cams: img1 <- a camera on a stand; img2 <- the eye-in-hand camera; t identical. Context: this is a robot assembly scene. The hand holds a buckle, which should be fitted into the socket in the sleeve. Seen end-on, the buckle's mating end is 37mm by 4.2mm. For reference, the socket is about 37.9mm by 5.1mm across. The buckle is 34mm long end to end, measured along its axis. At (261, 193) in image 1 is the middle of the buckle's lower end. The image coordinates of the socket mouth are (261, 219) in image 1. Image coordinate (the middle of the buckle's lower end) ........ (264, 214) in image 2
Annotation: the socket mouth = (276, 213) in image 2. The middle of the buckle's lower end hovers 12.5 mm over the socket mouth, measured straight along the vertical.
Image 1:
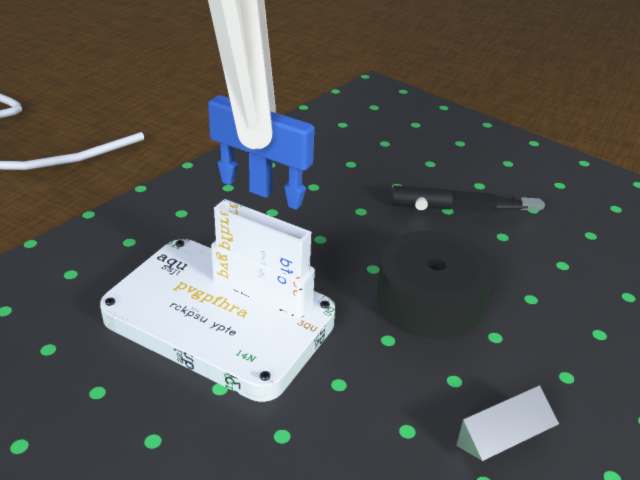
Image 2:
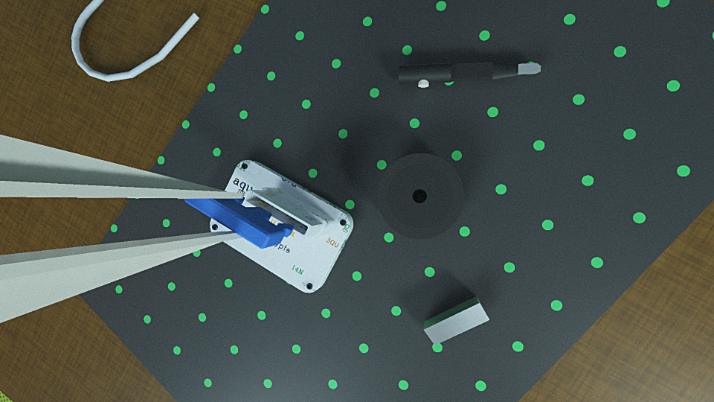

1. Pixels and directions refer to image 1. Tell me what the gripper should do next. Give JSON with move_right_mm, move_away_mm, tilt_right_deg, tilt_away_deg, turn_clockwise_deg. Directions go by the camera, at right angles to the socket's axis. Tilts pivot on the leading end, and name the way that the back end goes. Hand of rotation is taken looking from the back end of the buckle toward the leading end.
{"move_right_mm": 0.2, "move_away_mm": -0.1, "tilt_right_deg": 0, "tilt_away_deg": 0, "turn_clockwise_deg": 0}
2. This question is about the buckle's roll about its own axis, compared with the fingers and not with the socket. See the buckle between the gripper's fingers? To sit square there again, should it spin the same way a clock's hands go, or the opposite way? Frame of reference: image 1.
It should spin the opposite way to a clock's hands, by 28°.
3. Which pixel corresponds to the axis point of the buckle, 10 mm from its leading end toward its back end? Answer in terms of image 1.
(260, 170)
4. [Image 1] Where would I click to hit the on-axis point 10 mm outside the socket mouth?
(261, 198)
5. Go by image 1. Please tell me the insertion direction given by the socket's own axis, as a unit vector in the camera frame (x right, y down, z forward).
[-0.04, 0.79, 0.61]
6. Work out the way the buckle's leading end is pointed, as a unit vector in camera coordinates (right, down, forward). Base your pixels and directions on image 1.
[-0.04, 0.79, 0.62]
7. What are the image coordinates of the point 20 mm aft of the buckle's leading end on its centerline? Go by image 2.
(243, 215)
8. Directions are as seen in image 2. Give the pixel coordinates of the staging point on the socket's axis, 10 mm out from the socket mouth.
(267, 214)
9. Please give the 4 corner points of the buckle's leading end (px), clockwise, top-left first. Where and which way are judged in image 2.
(239, 194), (294, 226), (290, 234), (235, 201)
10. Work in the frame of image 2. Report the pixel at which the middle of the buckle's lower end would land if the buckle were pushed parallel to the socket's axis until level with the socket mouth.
(275, 213)
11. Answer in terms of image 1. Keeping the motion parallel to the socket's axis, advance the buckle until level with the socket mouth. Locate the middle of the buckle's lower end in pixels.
(261, 219)
